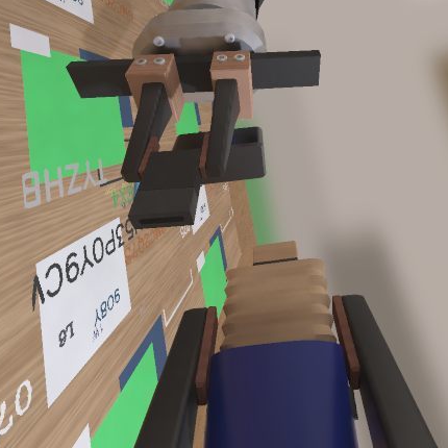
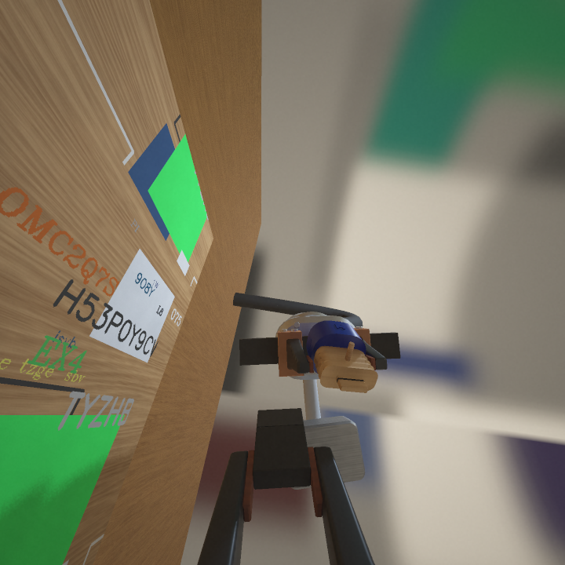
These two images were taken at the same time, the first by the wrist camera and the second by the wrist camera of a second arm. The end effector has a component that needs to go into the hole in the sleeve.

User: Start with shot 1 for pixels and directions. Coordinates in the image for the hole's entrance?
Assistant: (161, 220)

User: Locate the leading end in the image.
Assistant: (274, 244)

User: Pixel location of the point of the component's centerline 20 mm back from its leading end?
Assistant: (278, 332)

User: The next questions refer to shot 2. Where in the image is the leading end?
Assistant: (354, 389)

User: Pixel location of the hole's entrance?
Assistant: (280, 416)

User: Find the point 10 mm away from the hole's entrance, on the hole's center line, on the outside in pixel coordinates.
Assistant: (279, 399)

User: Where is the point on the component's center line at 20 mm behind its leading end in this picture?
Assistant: (340, 361)

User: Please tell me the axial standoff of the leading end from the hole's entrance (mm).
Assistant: 7

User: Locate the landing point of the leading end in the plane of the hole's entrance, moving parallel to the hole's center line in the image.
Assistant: (360, 401)

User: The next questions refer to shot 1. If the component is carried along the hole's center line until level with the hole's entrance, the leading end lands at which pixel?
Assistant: (273, 222)

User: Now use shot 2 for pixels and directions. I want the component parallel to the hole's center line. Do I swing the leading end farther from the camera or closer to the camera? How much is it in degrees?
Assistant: 4.6 degrees closer

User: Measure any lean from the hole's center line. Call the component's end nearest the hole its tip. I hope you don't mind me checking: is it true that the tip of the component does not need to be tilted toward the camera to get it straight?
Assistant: No

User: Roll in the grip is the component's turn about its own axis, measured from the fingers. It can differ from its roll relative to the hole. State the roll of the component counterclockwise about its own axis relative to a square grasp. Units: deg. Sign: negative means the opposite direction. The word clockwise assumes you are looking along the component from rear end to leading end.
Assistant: +10.5

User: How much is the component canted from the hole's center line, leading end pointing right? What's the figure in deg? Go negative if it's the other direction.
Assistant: +0.2

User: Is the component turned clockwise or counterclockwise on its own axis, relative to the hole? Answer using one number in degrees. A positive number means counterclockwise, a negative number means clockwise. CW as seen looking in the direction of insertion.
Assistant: +10.4

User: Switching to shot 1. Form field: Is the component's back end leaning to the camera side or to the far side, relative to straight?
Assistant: The back end leans 4.5° to the far side.
